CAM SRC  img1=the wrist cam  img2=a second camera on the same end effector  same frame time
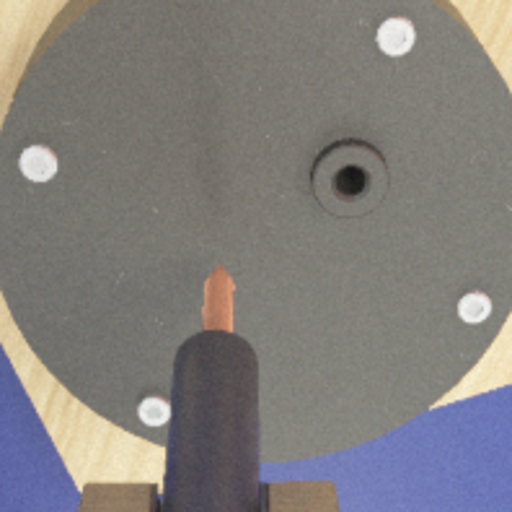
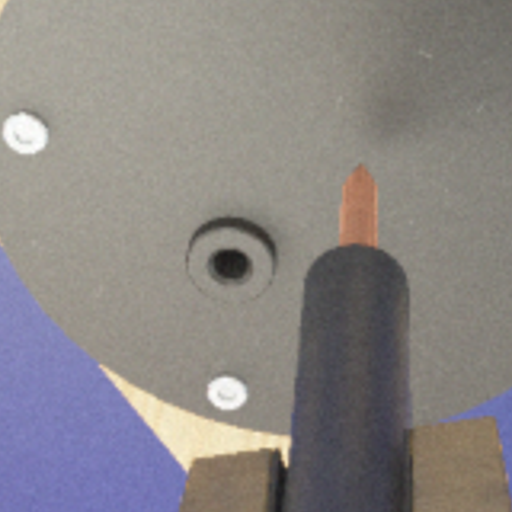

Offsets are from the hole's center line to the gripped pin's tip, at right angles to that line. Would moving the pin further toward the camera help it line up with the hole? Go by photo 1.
Yes
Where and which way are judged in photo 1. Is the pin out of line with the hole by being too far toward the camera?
No
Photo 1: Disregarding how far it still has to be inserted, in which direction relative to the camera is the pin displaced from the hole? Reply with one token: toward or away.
away
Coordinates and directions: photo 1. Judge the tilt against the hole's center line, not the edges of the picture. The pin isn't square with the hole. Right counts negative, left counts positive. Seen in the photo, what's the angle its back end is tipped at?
2°
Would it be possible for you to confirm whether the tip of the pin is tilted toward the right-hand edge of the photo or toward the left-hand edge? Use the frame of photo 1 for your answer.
It is tilted toward the right-hand edge.
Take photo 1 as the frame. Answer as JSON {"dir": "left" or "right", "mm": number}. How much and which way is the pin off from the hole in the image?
{"dir": "left", "mm": 25}
